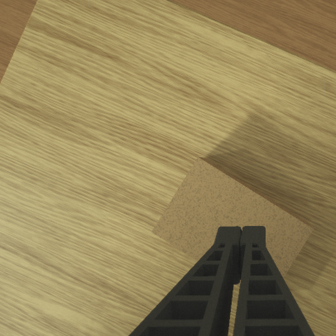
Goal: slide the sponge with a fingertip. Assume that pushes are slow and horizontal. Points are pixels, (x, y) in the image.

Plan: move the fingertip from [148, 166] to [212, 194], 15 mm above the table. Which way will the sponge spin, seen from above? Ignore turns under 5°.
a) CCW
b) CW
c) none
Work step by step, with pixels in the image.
In the image, it goes mostly right.
The center of mass is at [233, 227].
The push's line passes above the center of mass.
Pushing right, above the center of mass, turns it clockwise.
Answer: b
